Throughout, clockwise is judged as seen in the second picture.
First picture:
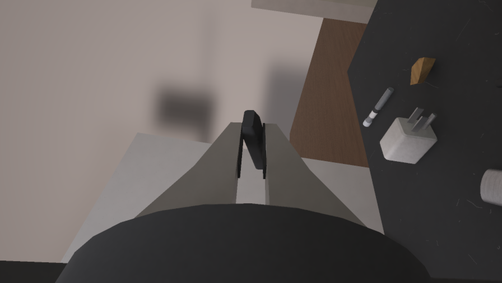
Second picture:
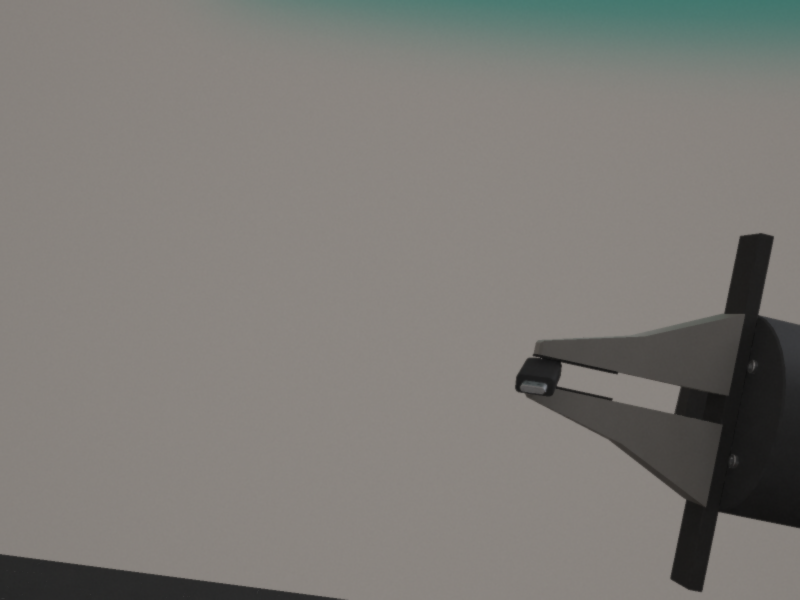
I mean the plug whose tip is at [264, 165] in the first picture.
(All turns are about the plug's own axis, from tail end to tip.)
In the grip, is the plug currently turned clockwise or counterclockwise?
Counterclockwise
